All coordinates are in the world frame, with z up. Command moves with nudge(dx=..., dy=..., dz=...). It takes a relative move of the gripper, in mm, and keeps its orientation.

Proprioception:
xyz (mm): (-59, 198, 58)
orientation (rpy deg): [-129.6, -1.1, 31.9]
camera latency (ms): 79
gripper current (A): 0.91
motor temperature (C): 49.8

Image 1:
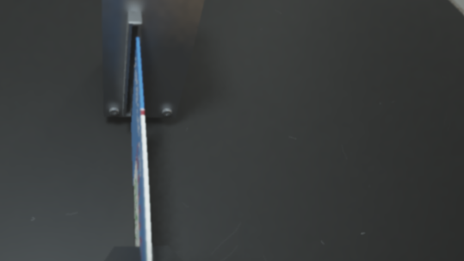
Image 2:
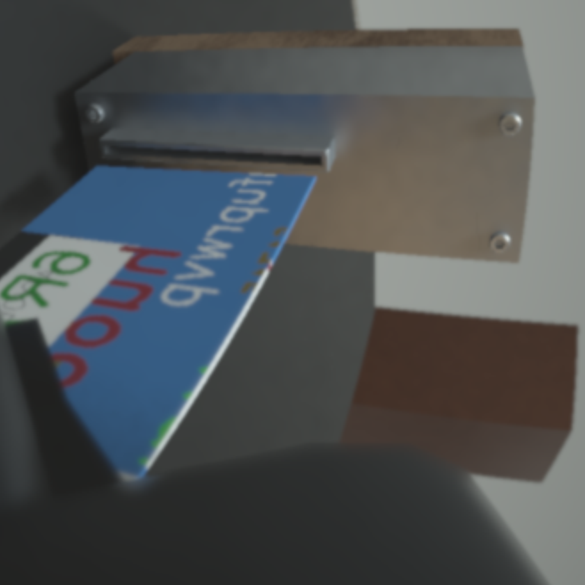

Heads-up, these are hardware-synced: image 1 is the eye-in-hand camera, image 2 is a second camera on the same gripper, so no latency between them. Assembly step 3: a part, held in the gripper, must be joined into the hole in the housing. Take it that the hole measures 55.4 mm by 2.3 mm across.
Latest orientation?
[-129.6, -1.1, 31.9]
